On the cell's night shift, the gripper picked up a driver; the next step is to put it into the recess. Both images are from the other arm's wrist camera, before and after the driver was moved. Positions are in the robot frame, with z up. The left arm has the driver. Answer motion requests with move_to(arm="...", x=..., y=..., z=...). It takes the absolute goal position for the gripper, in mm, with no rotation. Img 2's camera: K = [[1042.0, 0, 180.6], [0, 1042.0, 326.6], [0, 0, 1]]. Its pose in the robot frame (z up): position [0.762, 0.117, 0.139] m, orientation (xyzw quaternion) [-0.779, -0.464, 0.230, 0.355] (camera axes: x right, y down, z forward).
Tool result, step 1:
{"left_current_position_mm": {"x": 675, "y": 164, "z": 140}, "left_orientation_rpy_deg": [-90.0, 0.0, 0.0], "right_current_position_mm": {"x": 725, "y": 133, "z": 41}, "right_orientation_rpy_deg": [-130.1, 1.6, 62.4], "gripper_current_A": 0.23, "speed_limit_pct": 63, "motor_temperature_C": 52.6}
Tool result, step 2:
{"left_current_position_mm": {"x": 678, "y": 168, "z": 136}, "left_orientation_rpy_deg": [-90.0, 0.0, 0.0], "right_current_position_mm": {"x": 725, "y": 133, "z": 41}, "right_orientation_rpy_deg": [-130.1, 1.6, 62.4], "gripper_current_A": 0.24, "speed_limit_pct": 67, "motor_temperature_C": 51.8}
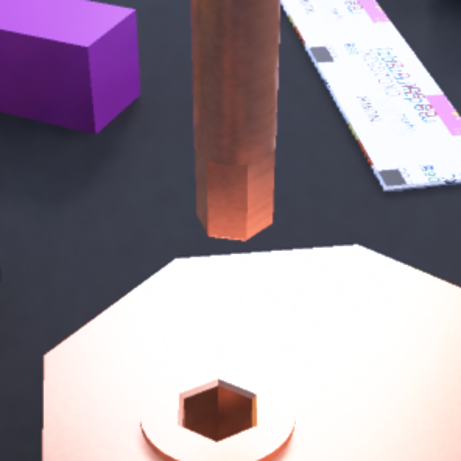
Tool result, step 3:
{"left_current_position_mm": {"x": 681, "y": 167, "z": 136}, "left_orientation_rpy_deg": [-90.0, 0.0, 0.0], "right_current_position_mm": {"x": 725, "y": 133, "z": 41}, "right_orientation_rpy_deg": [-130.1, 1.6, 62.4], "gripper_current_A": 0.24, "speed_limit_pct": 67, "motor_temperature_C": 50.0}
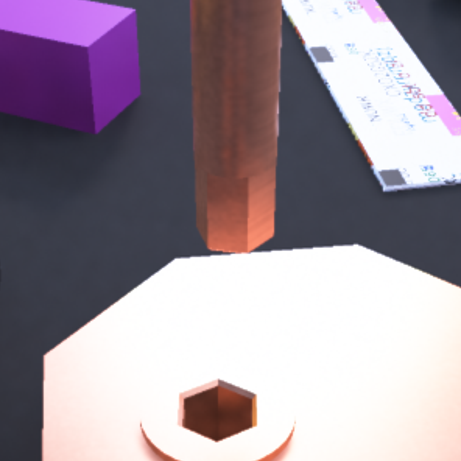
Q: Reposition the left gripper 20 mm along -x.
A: move_to(arm="left", x=661, y=167, z=136)
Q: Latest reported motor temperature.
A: 50.0 C
